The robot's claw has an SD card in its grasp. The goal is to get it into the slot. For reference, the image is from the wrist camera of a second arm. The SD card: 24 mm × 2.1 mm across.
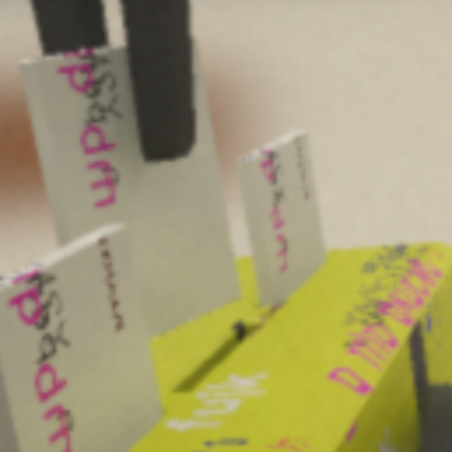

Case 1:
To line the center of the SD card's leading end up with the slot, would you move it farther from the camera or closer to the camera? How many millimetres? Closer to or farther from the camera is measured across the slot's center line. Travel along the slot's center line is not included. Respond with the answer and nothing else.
closer, 1.8 mm
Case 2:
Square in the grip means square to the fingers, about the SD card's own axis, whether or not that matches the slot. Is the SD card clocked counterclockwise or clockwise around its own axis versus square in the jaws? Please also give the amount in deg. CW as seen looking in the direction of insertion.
clockwise, 19 deg
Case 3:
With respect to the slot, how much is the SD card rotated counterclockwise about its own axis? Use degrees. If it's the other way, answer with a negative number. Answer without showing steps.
-19
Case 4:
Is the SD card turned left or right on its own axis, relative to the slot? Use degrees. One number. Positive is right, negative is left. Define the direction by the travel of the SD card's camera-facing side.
-19
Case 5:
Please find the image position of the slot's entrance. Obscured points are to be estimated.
[217, 351]
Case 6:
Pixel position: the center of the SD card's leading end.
[168, 328]
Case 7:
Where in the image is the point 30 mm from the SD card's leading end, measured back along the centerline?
[117, 65]
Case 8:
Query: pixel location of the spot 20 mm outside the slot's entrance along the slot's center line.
[187, 180]
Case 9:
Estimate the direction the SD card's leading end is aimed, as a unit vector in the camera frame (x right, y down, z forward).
[0.12, 0.96, 0.25]
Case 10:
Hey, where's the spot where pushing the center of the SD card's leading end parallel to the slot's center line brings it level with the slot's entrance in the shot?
[173, 355]
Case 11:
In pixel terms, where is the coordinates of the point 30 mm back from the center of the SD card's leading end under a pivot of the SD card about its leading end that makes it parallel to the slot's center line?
[117, 65]
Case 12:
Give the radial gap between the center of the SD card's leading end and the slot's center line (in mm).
5.3 mm
